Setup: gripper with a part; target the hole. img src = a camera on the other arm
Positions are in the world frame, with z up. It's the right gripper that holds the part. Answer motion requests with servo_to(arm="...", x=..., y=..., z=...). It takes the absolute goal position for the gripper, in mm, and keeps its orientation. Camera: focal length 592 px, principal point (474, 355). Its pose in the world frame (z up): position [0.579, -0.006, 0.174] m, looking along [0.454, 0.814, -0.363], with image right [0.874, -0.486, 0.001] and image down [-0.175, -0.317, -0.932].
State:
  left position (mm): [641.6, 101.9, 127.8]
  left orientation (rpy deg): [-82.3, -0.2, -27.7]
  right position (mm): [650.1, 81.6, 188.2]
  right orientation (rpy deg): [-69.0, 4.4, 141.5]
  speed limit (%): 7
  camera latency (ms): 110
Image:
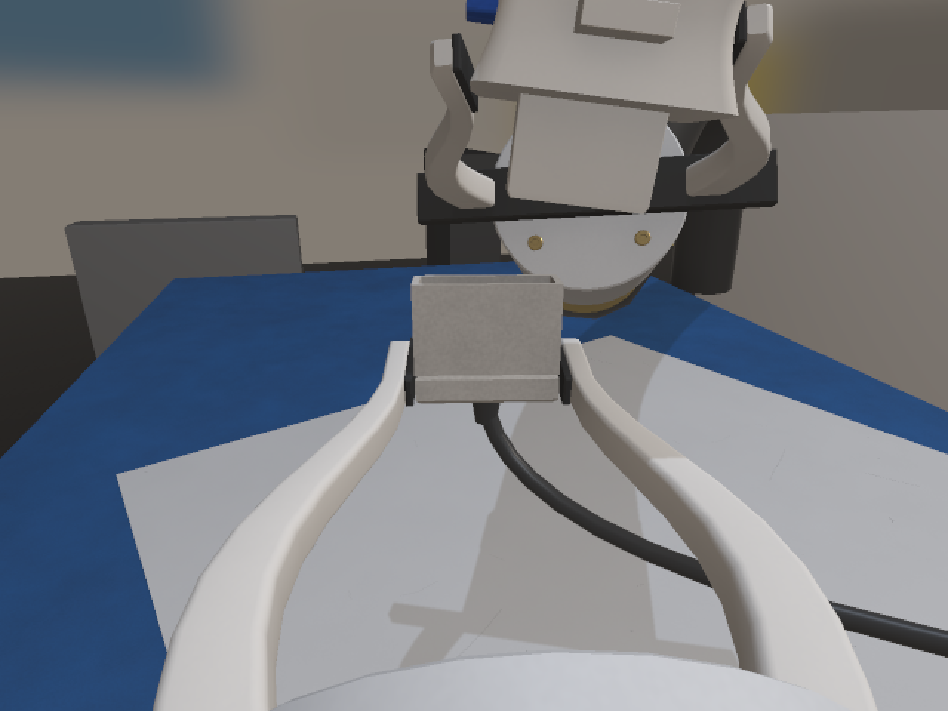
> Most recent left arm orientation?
[-82.3, -0.2, -27.7]
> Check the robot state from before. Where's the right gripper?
[650.1, 81.6, 188.2]
